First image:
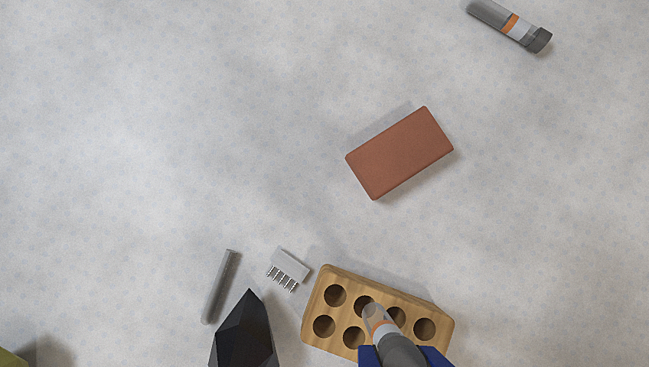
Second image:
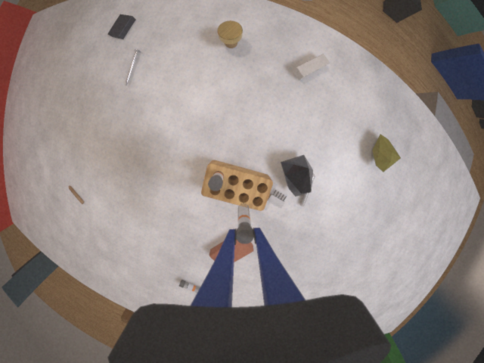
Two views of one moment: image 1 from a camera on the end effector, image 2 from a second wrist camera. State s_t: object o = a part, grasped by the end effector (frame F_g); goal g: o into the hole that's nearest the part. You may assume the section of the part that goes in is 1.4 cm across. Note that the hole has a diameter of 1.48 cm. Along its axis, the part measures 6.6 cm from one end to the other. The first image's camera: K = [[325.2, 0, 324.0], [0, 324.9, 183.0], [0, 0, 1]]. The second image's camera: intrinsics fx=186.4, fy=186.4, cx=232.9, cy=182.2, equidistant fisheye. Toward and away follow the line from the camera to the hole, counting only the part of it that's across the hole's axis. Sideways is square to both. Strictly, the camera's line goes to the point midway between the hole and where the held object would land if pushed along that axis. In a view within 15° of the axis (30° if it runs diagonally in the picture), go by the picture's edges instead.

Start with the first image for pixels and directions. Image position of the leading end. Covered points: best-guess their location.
[373, 314]

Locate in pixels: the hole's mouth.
[364, 306]

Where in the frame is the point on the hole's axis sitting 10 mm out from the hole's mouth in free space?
[367, 311]

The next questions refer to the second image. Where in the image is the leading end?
[243, 207]

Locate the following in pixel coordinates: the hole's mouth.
[243, 197]

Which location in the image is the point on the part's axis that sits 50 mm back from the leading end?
[244, 228]

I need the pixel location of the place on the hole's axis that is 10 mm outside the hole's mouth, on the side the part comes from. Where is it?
[243, 200]

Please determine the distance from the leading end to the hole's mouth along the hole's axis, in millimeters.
26.1 mm

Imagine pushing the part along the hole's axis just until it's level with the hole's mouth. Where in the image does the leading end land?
[243, 200]

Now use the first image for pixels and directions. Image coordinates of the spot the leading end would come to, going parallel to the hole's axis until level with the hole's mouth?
[366, 301]

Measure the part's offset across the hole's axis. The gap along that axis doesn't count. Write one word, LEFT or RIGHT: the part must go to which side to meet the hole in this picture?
LEFT

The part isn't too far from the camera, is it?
No, it isn't.

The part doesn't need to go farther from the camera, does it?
Yes, it does.
